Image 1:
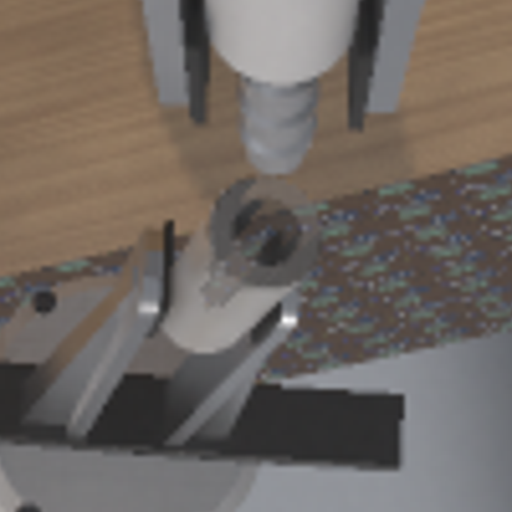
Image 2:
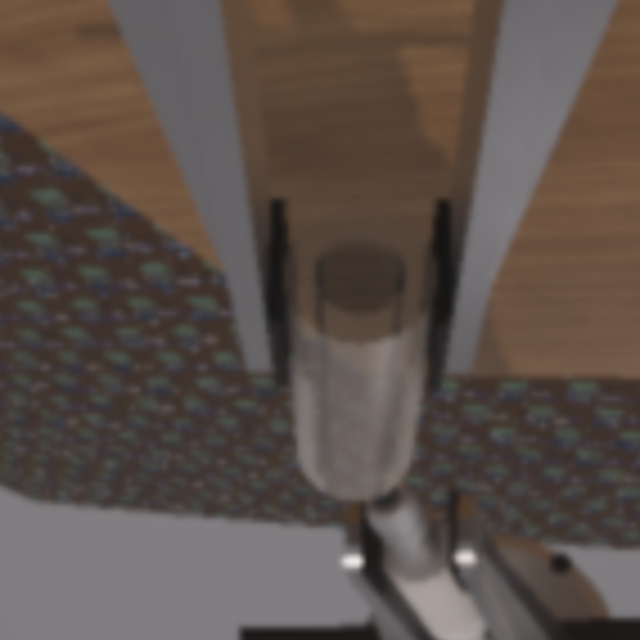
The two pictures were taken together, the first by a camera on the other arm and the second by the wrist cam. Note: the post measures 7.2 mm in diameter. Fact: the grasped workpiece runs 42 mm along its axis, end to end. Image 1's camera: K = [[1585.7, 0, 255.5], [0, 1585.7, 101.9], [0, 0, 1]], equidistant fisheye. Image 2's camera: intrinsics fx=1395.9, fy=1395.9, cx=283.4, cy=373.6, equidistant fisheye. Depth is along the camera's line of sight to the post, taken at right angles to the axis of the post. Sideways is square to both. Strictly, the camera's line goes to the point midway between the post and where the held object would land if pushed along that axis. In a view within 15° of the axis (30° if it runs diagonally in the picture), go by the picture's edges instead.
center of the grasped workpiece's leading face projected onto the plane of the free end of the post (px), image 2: x=389, y=503
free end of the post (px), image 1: x=276, y=147
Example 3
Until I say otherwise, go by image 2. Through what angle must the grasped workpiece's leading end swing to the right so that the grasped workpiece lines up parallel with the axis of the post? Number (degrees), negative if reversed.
11
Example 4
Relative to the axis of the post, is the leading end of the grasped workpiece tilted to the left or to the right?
left
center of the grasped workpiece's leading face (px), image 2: x=355, y=446
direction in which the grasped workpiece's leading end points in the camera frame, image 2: [0.04, 0.39, 0.92]
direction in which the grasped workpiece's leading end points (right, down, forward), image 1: [0.19, -0.31, -0.93]
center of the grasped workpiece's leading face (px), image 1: x=267, y=231
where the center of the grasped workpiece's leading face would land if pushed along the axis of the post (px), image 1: x=269, y=157
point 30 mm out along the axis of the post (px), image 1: x=272, y=238
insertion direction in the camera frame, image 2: [0.23, 0.35, 0.91]
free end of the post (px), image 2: x=385, y=494
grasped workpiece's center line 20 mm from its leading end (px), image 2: x=357, y=377
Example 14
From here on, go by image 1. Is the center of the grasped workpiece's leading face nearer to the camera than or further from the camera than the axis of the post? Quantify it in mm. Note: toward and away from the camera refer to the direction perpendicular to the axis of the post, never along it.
1.1 mm nearer
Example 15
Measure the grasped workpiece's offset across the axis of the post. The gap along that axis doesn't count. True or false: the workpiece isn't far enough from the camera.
True
